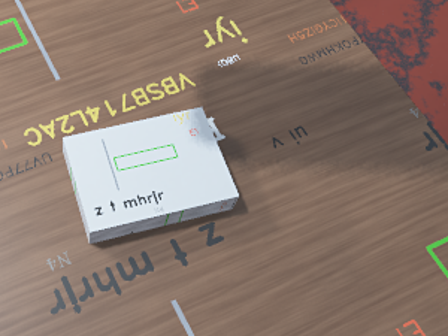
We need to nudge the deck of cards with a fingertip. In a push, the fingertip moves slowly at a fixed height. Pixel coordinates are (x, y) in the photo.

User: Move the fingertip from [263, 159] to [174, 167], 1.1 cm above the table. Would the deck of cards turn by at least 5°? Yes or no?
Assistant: No
